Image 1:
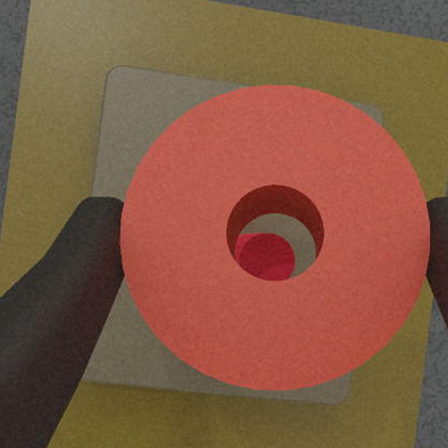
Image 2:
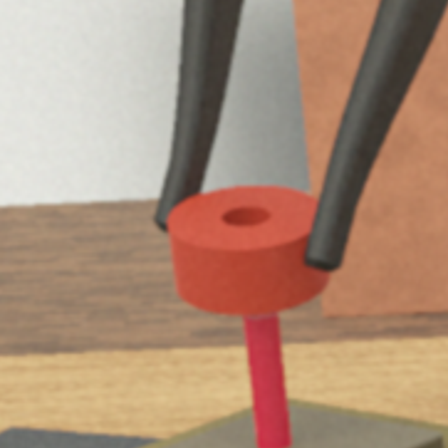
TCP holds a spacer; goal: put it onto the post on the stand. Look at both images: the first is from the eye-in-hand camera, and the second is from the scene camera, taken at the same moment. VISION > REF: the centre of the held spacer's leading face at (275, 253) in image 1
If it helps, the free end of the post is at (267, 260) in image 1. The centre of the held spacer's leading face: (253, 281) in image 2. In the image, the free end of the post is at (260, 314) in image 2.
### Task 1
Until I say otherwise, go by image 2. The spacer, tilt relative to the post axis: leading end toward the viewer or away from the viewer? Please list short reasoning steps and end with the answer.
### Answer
If it were straight, the spacer would be seen about 77° from end-on
It's seen about 65° from end-on
Its tail end leans 77 - 65 = 12° toward the viewer, so its leading end points away from the viewer
Final answer: away
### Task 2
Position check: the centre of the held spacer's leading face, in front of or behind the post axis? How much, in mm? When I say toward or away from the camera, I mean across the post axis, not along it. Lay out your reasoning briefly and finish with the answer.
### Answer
Leading end at (253, 281), post at (260, 314)
Gap along the axis ≈ 8.9 mm
Pushed straight on, it lands at (257, 315)
Its miss has a component of 1.0 px toward the viewer
Scale that way ≈ 0.94 px/mm
Offset = 1.0 / 0.94 = 1.1 mm
Final answer: in front, 1.1 mm
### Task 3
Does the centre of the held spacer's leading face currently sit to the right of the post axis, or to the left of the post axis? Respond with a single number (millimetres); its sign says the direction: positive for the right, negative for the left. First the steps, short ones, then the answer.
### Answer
Leading end at (253, 281), post at (260, 314)
Gap along the axis ≈ 8.9 mm
Pushed straight on, it lands at (257, 315)
Its miss has a component of 3.8 px to the left
Scale that way ≈ 3.92 px/mm
Offset = 3.8 / 3.92 = 1.0 mm
Final answer: -1.0
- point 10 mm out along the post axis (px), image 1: (275, 263)
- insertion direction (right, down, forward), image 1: [-0.13, -0.01, 0.99]
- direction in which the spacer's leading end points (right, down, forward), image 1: [0.00, 0.16, 0.99]
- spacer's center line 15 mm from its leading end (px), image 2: (247, 227)
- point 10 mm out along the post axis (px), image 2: (256, 276)
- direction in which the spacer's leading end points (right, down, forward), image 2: [0.00, 0.83, 0.56]
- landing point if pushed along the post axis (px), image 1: (267, 252)
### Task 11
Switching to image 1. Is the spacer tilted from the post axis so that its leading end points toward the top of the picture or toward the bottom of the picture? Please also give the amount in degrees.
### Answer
down, 10 deg
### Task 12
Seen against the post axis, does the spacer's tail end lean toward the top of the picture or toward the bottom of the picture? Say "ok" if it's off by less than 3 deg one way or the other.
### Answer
up
